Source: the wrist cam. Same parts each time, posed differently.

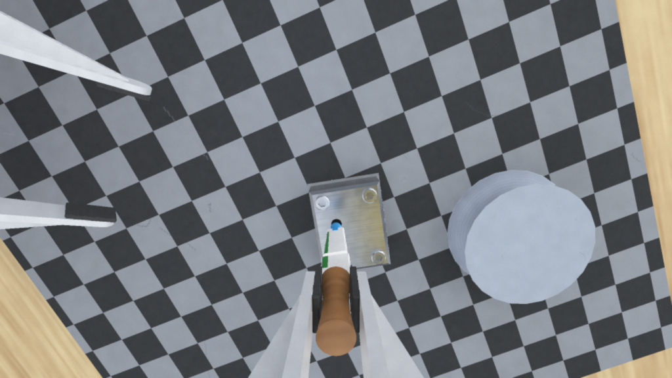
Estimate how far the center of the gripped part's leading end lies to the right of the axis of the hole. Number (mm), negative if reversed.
-0.2
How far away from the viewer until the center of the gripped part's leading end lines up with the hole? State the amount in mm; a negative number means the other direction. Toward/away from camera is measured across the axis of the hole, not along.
4.1
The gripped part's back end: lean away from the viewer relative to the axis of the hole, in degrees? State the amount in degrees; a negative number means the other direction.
1

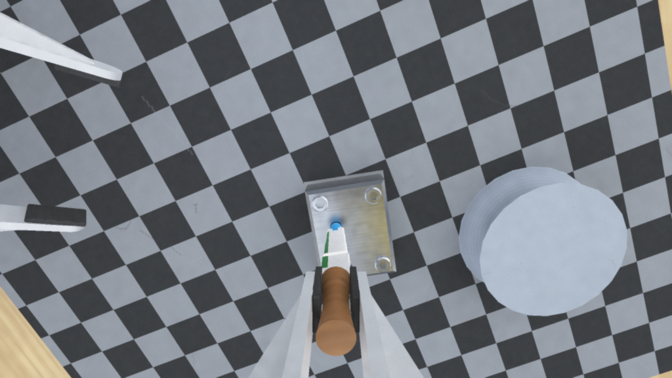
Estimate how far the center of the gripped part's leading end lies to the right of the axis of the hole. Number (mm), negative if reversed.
0.0
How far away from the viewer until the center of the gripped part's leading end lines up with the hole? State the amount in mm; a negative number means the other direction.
0.0
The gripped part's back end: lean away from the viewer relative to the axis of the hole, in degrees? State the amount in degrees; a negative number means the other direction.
0

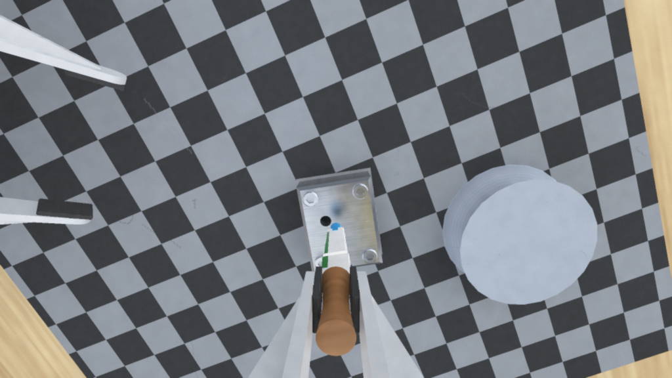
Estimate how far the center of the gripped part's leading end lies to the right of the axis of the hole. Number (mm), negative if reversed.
4.5
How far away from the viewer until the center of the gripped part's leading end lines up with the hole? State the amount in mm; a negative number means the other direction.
0.9
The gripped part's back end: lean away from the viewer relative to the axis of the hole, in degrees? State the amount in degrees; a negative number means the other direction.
0

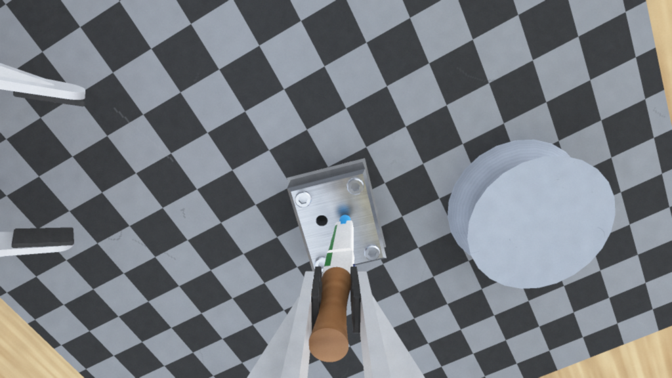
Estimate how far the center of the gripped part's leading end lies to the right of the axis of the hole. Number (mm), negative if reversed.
9.7
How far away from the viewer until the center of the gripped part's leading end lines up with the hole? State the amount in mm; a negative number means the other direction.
1.1
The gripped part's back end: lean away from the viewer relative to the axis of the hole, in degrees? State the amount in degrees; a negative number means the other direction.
0
